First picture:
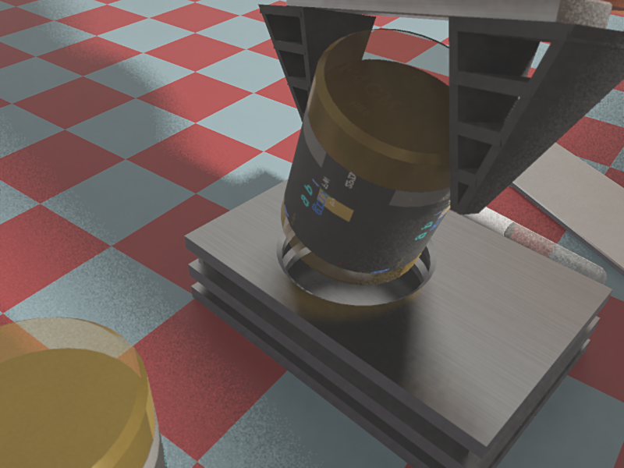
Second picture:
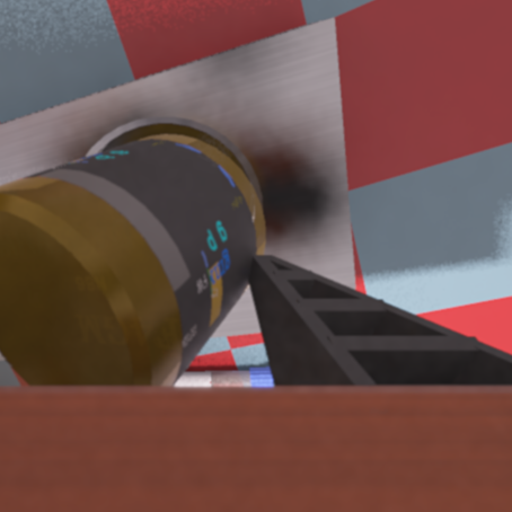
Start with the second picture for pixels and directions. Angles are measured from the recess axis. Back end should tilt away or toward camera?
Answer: toward
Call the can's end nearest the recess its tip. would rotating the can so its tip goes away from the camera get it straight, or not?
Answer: yes
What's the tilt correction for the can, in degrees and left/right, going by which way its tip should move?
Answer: 19° left
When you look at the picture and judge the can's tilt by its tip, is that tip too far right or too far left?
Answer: The tip is too far right.
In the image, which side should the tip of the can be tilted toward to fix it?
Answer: Left
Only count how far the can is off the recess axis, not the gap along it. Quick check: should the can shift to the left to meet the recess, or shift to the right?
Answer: It should shift to the left.
